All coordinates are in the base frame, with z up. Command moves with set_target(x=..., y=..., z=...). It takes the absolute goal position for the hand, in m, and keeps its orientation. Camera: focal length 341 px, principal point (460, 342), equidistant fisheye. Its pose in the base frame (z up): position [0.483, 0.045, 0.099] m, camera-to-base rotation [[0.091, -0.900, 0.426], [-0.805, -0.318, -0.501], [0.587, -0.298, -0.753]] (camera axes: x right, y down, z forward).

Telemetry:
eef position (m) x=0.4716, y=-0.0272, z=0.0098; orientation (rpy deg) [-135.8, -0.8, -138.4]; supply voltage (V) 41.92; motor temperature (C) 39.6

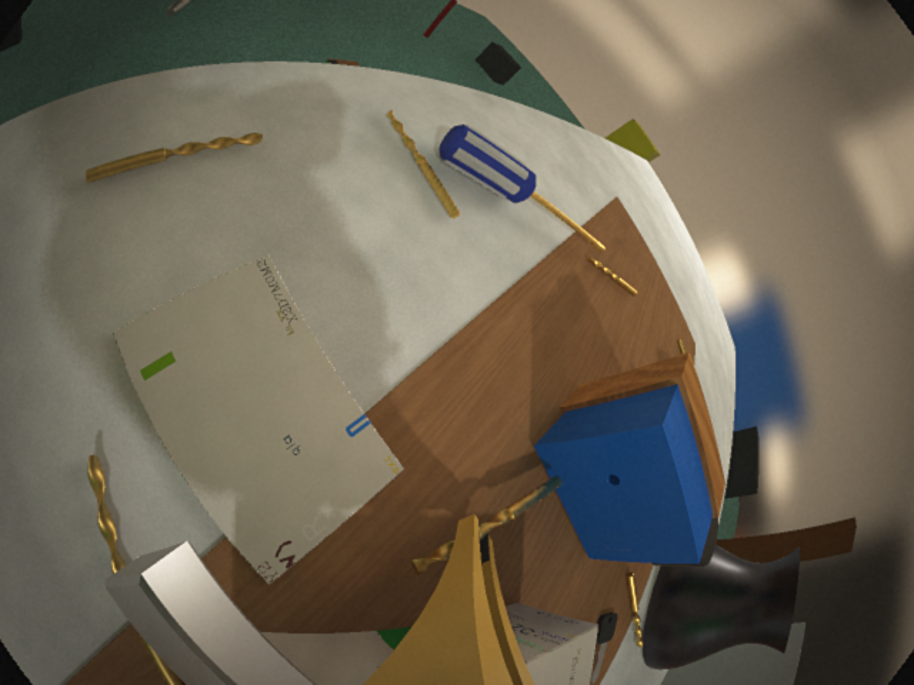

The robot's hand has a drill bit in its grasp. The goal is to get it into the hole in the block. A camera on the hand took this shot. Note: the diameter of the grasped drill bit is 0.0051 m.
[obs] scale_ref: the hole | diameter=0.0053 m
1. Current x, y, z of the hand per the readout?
x=0.4716, y=-0.0272, z=0.0098
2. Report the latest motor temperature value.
39.6 C
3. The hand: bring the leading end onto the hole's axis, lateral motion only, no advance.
set_target(x=0.4683, y=-0.0301, z=0.0326)
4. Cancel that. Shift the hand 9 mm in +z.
set_target(x=0.4716, y=-0.0272, z=0.0188)
